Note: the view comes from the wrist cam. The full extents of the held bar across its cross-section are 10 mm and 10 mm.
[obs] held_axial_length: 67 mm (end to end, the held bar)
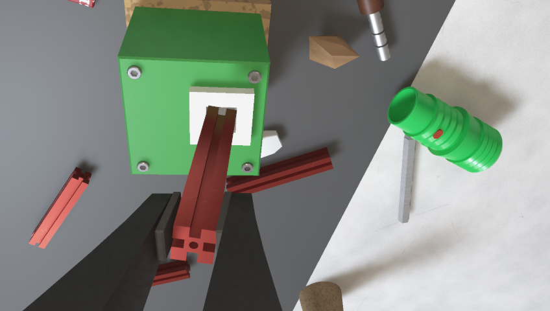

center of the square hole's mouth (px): [221, 119]
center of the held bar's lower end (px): [220, 120]
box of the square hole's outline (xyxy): [205, 106, 237, 132]
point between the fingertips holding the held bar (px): [203, 204]
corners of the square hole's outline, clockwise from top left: [206, 106], [237, 107], [235, 132], [205, 132]
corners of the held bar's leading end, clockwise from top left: [208, 105], [237, 110], [233, 135], [205, 130]
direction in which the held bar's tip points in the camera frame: [0.00, -0.49, 0.87]
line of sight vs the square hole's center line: 33.8°
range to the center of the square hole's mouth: 18.4 cm
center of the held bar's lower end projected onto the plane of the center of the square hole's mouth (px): [220, 100]
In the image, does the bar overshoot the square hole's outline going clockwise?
Yes.
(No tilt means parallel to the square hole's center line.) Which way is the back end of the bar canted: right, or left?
It's canted left.
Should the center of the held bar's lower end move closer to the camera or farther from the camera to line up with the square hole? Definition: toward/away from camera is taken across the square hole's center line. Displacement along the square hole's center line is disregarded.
farther
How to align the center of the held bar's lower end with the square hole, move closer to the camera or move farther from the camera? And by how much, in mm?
farther, 8.6 mm
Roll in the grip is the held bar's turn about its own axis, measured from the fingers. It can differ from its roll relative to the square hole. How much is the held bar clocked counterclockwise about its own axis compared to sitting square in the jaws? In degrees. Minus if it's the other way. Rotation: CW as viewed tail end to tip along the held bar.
-10.7
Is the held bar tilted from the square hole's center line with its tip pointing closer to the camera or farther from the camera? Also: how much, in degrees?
farther, 8.5°
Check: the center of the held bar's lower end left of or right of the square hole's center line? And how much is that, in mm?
left, 0.1 mm
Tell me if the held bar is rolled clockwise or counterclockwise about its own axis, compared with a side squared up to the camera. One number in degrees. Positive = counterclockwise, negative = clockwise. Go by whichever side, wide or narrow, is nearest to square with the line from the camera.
3.6
